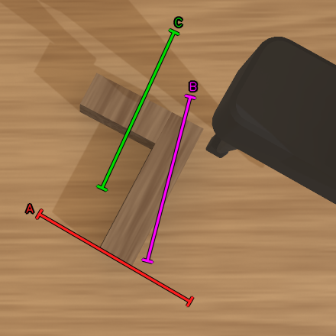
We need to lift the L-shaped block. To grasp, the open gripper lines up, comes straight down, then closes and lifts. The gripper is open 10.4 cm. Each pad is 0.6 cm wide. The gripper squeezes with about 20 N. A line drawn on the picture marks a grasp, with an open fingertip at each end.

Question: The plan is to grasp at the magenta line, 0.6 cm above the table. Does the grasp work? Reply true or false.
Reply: false
